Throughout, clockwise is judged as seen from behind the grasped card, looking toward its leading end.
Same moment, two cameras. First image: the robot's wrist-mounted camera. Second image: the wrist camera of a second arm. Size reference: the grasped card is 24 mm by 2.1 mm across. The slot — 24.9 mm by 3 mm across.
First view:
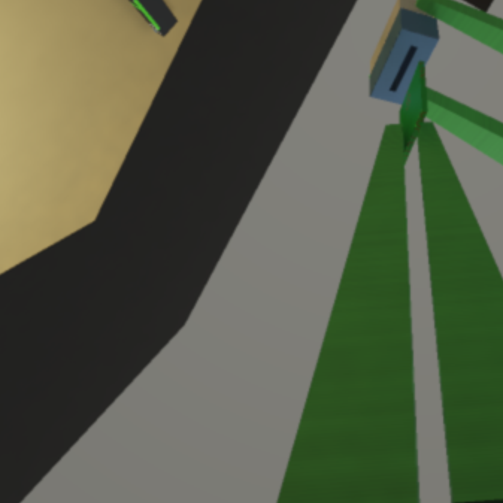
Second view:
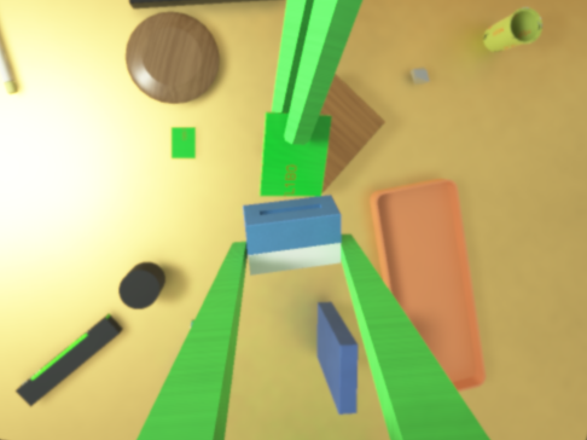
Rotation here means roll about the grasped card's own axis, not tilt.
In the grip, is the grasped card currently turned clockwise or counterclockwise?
clockwise
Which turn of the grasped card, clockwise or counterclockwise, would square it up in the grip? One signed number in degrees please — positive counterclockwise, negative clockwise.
21.8
